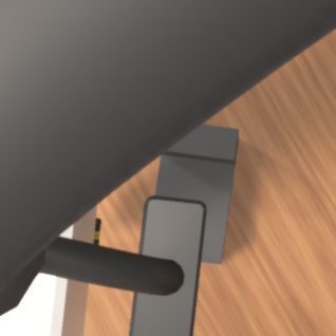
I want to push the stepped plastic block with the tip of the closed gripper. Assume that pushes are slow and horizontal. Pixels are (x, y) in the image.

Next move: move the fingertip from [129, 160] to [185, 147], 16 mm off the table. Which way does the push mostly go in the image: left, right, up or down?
right

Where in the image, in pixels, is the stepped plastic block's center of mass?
[195, 178]

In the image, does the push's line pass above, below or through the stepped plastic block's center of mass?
Above it

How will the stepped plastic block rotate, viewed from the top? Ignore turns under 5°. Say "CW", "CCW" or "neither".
CW
